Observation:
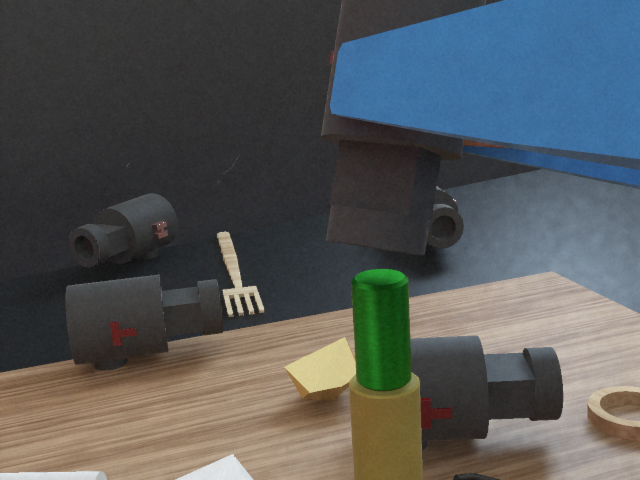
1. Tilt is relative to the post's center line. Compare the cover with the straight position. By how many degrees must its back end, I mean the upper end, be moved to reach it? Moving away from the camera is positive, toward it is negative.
-16°

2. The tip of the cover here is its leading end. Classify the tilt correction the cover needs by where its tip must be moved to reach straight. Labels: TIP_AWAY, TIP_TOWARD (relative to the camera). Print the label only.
TIP_AWAY

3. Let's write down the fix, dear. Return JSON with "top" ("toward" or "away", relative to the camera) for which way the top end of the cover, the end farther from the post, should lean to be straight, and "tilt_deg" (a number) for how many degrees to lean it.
{"top": "toward", "tilt_deg": 16}

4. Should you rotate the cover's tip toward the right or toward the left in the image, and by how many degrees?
Toward the right, 11°

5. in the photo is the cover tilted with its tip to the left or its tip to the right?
left

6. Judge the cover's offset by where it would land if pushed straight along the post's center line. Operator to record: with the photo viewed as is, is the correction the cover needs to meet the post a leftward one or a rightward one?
Rightward

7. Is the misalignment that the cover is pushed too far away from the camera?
No

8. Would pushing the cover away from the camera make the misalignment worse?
No

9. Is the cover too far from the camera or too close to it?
Too close to the camera, by 5 mm.
